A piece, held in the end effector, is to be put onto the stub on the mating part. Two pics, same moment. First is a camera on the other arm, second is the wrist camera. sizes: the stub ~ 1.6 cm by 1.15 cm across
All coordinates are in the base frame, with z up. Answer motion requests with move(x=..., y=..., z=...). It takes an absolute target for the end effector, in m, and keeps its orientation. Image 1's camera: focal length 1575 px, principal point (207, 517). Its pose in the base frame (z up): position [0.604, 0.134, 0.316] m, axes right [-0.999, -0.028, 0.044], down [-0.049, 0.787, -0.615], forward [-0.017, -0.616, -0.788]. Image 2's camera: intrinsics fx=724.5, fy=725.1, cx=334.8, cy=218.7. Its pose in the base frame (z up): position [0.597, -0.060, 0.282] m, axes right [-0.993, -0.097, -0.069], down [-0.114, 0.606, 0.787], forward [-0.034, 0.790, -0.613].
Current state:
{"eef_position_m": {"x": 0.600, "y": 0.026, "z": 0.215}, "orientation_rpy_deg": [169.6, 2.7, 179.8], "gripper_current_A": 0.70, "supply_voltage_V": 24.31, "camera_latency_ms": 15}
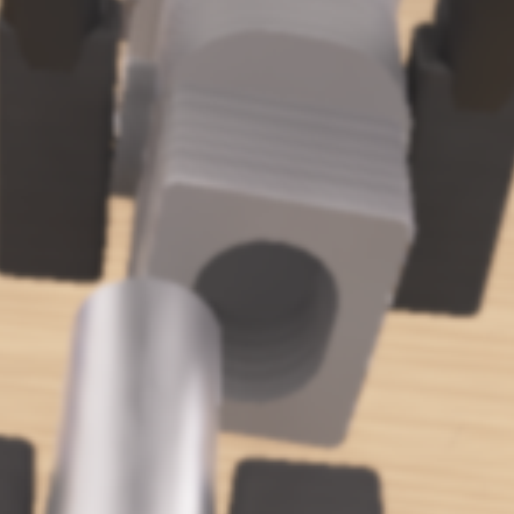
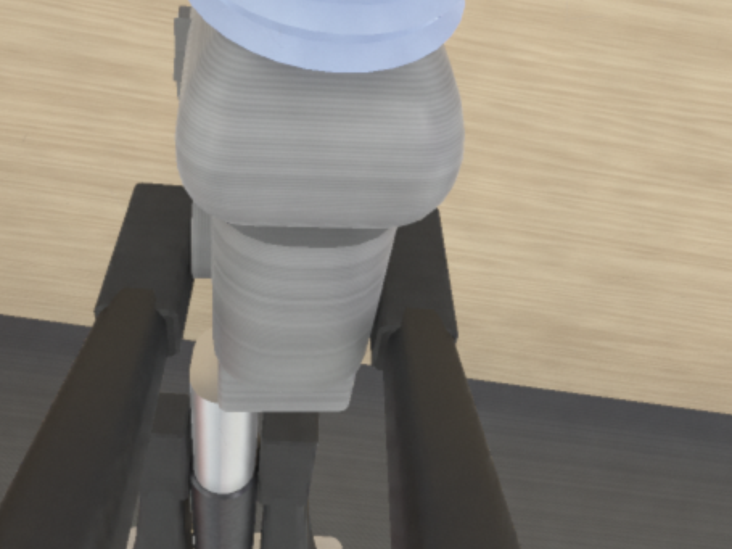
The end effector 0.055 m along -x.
move(x=0.545, y=0.026, z=0.215)

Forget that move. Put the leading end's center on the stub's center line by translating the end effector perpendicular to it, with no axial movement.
move(x=0.609, y=0.026, z=0.215)
